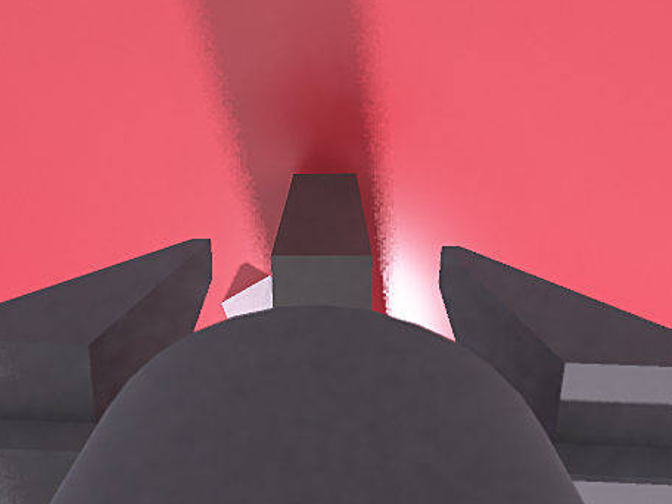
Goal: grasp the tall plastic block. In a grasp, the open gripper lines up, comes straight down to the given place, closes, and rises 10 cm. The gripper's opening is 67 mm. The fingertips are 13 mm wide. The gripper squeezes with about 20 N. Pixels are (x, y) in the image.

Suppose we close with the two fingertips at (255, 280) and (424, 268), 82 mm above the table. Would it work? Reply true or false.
true
